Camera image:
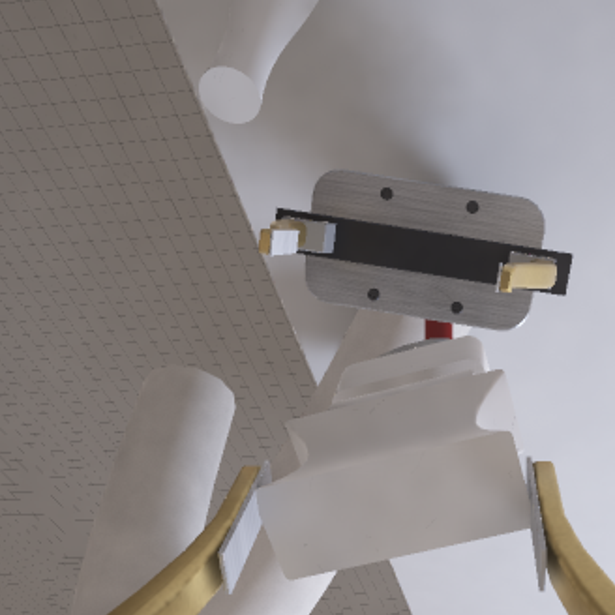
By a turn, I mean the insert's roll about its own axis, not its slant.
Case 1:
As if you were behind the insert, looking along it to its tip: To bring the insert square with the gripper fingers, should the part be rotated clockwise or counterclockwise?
clockwise
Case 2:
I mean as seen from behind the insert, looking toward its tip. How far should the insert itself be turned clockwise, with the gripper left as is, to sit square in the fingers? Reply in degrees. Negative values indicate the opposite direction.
13
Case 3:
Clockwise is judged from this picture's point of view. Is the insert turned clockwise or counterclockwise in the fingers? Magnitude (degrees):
counterclockwise, 13°
